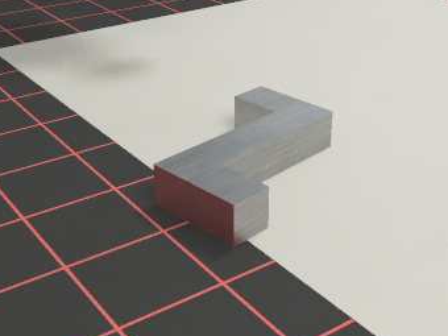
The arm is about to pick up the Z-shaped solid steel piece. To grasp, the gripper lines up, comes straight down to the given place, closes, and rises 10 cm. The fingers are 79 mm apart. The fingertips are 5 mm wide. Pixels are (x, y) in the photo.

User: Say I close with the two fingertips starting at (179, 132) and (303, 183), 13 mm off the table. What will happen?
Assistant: It's held firmly, and lifts cleanly.
